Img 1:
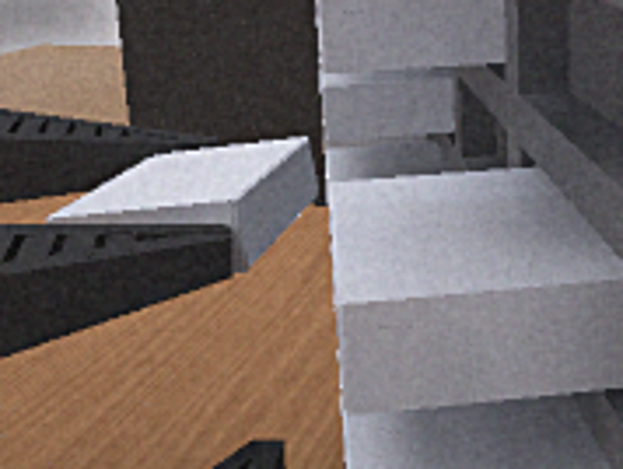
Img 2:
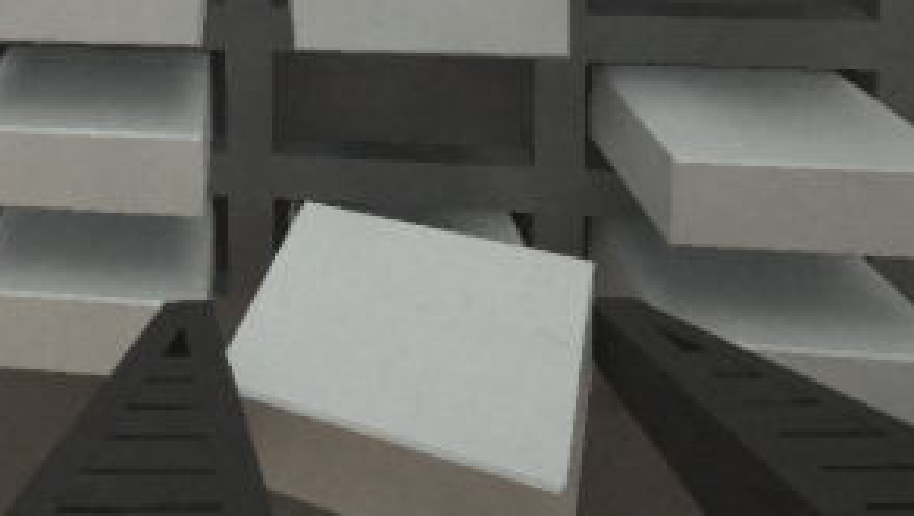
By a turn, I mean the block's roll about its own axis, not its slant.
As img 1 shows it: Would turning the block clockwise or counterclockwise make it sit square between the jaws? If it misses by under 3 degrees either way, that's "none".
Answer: counterclockwise

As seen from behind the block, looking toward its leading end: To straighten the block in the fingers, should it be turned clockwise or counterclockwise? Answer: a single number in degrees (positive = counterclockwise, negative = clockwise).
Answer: -5.3

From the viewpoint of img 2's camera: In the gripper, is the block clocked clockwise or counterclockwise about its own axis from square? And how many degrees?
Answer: 5.3 degrees counterclockwise
